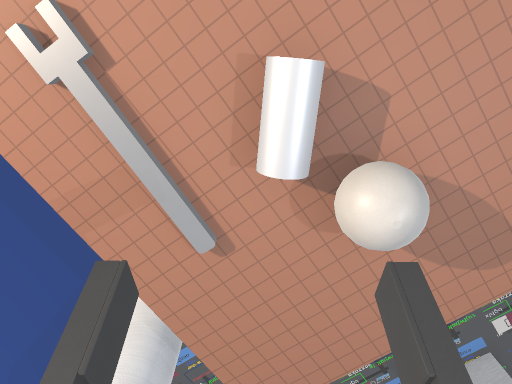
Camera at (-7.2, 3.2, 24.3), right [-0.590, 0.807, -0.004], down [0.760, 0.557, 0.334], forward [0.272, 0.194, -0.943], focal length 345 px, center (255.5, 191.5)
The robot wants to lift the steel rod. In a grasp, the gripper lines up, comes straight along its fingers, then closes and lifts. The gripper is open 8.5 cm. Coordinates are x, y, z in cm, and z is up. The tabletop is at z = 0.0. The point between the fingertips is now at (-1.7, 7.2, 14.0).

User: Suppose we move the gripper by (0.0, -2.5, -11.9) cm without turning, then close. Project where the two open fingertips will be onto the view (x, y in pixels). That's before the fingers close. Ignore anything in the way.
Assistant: (161, 154) and (290, 154)

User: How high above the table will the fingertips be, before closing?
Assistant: 2.1 cm

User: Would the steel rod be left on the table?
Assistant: Yes

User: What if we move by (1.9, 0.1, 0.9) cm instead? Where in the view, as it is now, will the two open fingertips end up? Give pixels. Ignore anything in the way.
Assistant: (100, 332) and (353, 333)

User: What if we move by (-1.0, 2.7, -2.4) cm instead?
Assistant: (221, 261) and (425, 261)

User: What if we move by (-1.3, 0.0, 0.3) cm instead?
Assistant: (150, 255) and (409, 256)

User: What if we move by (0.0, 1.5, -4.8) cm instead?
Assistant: (193, 236) and (369, 237)
